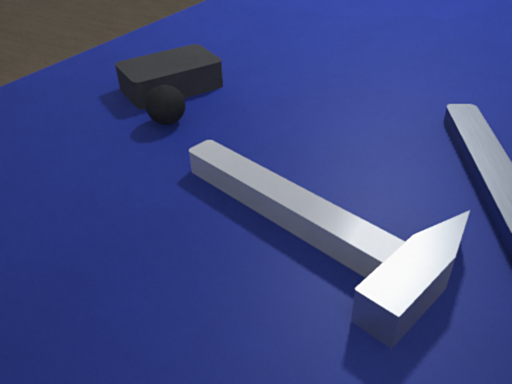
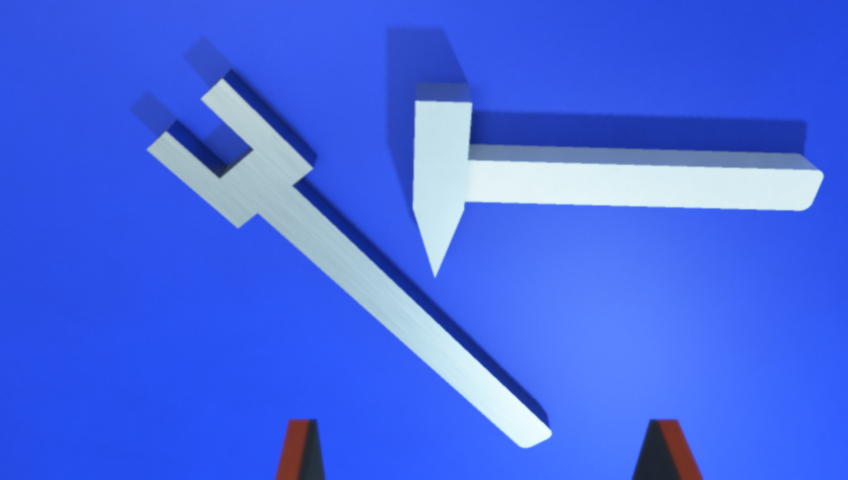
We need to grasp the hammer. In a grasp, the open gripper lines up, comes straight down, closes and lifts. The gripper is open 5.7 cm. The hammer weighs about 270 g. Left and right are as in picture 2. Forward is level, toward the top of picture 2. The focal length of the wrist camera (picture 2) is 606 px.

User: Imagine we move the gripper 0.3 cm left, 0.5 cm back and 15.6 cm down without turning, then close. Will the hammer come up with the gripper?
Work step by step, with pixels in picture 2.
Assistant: Open fingertips: (370, 131) and (513, 131)
Their height above the table: 1.7 cm
Way in: clear.
The fingers overlap it by 0.5 cm from their tips.
Width at the pads: 2.1 cm
Once gripped, the pads press on it head-on.
Weight: about 270 g
Center of mass: (460, 169), 2.2 cm horizontally from the middle of where it's gripped
The pads can hold that.
Answer: Yes
